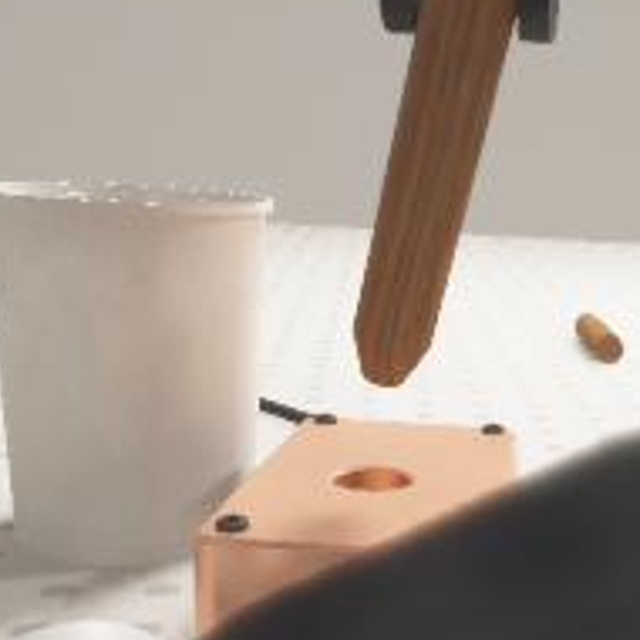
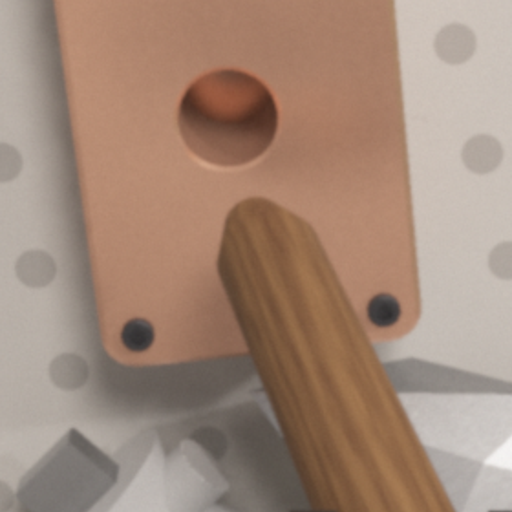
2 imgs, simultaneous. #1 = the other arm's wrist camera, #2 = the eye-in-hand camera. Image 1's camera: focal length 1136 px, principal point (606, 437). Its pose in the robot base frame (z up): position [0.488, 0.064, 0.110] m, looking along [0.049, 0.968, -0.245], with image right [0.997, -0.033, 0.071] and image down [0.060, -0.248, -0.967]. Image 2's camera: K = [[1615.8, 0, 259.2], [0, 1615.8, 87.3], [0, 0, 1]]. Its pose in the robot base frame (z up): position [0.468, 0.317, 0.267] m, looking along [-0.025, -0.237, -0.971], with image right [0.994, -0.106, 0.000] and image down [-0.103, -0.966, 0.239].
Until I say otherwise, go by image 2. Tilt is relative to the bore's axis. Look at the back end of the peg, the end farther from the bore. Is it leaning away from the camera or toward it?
Away
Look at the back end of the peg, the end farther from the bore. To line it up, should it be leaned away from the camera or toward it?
Toward it
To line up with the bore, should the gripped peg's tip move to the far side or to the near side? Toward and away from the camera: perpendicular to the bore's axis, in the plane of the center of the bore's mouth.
Near side
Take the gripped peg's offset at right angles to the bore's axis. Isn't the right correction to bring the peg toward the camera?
Yes
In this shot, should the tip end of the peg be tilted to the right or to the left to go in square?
It should be tilted to the right.
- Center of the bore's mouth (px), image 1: (372, 478)
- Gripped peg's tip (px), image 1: (383, 375)
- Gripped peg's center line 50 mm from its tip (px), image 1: (451, 86)
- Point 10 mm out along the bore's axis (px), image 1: (373, 424)
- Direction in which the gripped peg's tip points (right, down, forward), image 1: [-0.30, 0.81, 0.50]
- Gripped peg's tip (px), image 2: (252, 221)
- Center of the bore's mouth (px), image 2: (227, 119)
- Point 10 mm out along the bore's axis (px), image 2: (226, 139)
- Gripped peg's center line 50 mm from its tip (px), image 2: (375, 494)
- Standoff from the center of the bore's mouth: 2.1 cm
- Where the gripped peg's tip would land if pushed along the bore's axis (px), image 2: (253, 174)
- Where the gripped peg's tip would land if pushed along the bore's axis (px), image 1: (380, 492)
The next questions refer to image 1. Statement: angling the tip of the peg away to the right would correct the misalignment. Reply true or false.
true
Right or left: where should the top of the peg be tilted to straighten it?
left
